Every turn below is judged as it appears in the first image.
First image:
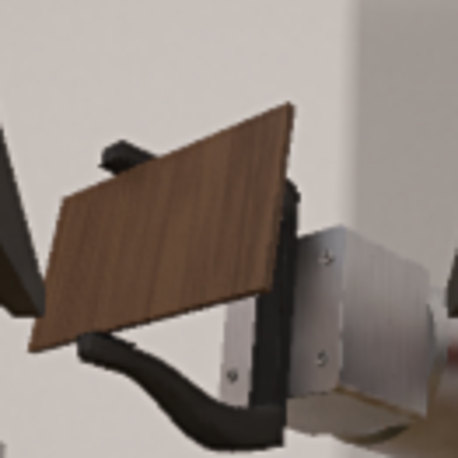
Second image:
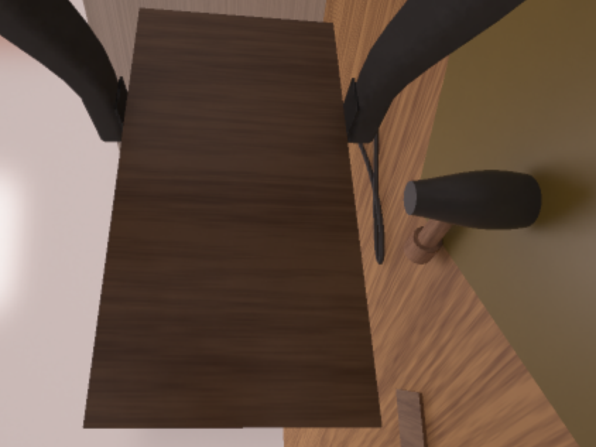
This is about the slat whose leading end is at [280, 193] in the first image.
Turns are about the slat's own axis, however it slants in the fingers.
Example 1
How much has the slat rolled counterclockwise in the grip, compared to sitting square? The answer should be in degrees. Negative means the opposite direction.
-5

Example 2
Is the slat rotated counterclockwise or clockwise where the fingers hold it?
clockwise
